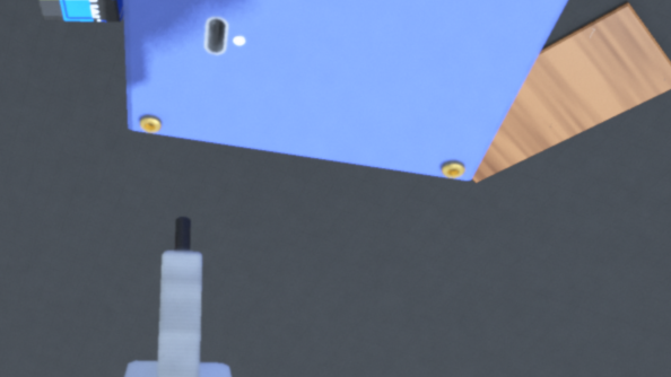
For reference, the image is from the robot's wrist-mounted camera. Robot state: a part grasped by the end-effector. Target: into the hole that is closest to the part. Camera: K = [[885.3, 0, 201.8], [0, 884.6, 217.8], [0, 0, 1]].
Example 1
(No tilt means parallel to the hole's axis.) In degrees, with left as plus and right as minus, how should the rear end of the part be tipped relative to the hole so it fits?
+9°

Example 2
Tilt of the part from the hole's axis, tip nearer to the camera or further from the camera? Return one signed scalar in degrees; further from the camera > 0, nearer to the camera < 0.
-10

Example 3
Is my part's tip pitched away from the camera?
No.

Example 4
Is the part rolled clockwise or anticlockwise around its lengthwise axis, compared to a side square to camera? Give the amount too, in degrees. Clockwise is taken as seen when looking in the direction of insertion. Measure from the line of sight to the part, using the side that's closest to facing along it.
0°

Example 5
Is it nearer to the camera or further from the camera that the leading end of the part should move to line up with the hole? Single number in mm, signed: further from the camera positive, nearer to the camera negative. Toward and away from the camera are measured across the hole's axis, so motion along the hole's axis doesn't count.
-4.9

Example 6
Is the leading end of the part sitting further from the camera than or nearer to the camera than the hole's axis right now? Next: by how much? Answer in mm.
further, 4.9 mm

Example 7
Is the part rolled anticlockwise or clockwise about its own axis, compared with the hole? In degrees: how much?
0°
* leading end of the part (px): (183, 225)
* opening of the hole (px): (216, 35)
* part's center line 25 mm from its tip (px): (178, 371)
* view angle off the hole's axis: 46°
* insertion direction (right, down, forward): [0.15, -0.83, 0.53]
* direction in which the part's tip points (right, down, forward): [0.02, -0.93, 0.36]
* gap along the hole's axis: 39.3 mm
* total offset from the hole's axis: 5.0 mm
